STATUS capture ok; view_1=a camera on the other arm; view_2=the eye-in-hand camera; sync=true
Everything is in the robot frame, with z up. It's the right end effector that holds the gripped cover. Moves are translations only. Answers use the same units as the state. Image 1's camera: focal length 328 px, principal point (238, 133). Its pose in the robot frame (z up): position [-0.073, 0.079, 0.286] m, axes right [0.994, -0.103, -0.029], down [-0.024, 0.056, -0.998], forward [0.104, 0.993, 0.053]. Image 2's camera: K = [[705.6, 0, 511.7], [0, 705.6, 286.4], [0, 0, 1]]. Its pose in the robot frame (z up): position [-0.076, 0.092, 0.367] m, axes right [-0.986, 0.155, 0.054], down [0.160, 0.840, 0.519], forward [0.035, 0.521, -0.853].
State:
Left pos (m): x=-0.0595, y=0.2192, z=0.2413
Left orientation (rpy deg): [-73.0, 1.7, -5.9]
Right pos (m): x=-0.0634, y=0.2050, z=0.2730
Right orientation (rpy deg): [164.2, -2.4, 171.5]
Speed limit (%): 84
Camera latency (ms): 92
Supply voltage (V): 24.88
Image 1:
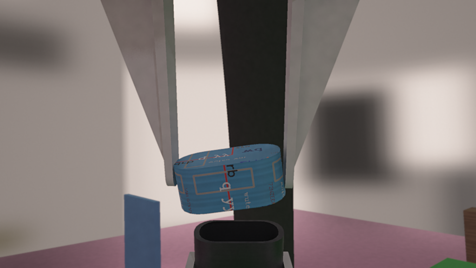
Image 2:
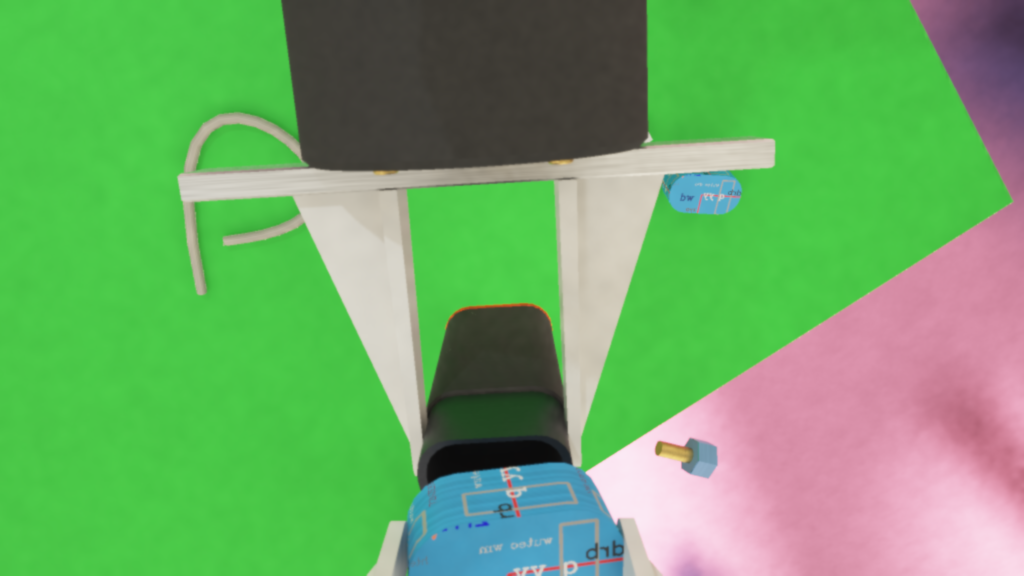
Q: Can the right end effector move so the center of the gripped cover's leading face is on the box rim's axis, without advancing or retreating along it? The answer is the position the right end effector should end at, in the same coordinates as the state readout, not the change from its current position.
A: x=-0.0617, y=0.2018, z=0.2721

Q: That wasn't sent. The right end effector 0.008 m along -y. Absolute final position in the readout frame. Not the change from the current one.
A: x=-0.0634, y=0.1970, z=0.2730
